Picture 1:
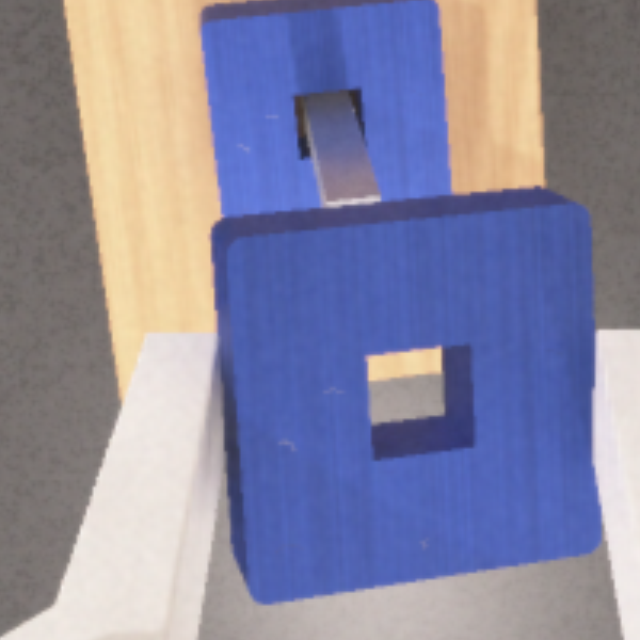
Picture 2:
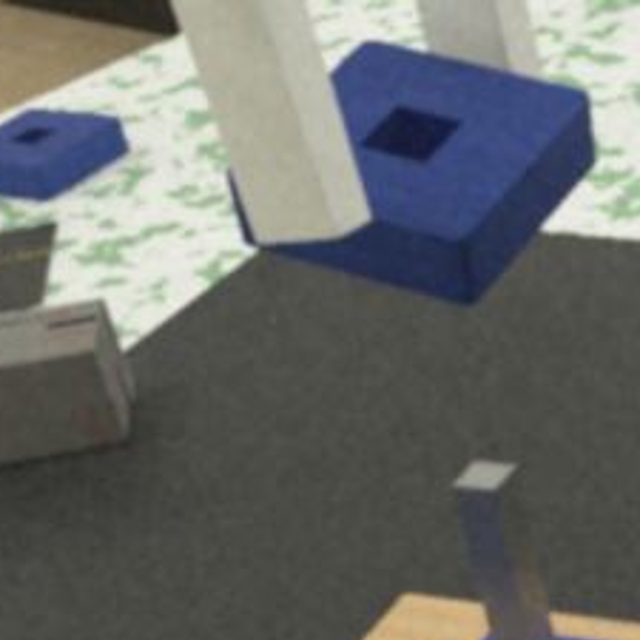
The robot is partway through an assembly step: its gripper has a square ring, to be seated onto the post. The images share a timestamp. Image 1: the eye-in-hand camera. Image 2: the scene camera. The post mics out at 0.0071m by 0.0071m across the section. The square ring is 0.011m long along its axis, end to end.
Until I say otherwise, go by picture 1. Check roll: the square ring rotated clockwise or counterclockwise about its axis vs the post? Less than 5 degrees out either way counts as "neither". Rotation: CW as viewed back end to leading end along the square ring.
neither

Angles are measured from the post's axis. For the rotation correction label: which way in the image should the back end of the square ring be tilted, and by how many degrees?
Left, 10.2°

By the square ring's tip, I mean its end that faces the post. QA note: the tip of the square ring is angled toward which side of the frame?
Left

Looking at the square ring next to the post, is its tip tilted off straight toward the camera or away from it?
Its tip is tilted off away from the camera.
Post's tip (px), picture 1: (356, 224)
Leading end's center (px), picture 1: (393, 372)
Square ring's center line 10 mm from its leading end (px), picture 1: (419, 399)
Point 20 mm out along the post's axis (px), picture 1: (372, 284)
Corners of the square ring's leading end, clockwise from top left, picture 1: (208, 218), (551, 184), (564, 514), (232, 564)
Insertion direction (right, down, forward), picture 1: [-0.11, -0.31, 0.95]
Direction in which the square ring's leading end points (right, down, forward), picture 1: [-0.25, -0.12, 0.96]
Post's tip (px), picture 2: (484, 475)
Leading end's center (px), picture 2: (423, 201)
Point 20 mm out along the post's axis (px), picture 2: (456, 358)
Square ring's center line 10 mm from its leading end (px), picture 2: (412, 140)
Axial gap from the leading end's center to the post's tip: 44.5 mm
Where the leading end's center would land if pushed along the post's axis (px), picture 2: (488, 475)
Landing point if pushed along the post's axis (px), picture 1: (354, 220)

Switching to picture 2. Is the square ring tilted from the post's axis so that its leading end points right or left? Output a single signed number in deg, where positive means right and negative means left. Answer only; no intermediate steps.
-2.8
